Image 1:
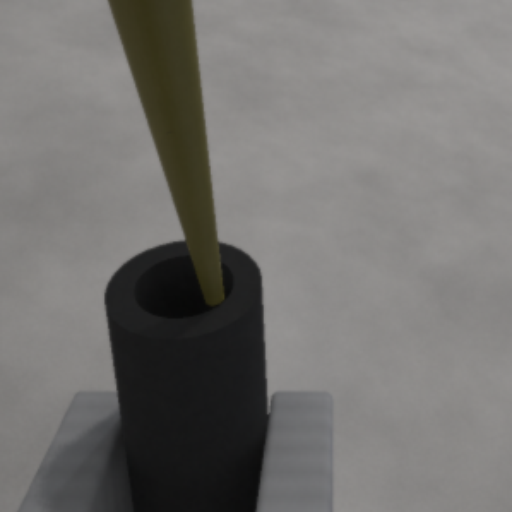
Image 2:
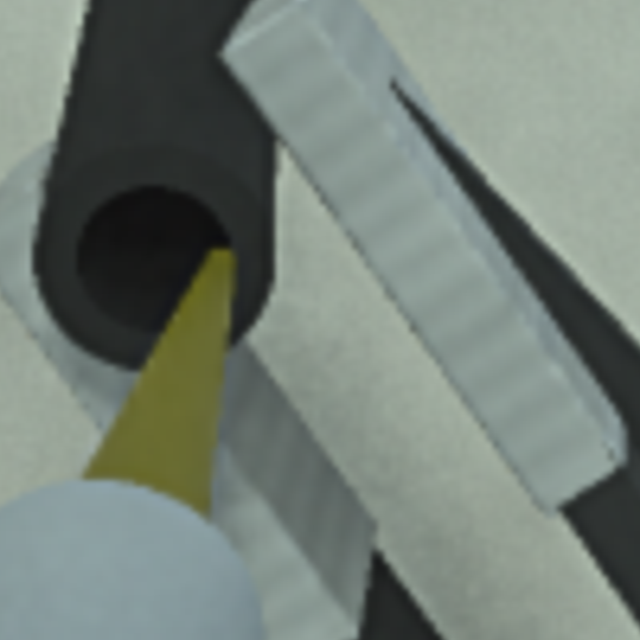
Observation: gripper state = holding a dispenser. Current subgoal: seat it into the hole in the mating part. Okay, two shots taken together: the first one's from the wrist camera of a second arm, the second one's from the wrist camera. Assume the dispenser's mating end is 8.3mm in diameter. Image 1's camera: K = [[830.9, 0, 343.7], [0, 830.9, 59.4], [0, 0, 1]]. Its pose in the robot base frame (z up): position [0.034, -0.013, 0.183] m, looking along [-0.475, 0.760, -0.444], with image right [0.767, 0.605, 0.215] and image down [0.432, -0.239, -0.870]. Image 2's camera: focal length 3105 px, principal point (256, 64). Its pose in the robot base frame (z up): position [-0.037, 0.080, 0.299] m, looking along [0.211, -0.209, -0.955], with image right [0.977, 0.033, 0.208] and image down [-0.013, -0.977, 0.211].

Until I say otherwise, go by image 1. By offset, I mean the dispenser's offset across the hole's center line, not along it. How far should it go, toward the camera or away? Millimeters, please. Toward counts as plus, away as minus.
-2.9 mm
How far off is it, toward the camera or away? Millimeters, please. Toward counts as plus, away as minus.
+2.9 mm
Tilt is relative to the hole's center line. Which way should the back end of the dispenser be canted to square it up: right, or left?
It should be canted right.
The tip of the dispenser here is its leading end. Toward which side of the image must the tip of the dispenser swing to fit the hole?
Left
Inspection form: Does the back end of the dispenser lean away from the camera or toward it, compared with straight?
The back end leans 2.7° away from the camera.
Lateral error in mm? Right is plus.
2.6 mm
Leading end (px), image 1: (215, 299)
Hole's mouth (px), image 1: (184, 285)
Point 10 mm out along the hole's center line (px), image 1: (175, 191)
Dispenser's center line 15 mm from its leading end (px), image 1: (183, 150)
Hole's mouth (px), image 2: (154, 259)
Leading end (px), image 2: (221, 262)
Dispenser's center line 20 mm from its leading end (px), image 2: (172, 412)
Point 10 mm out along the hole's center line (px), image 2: (147, 322)
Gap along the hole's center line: 0.2 mm
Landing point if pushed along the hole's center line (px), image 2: (221, 260)
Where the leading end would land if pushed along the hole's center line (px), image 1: (215, 301)
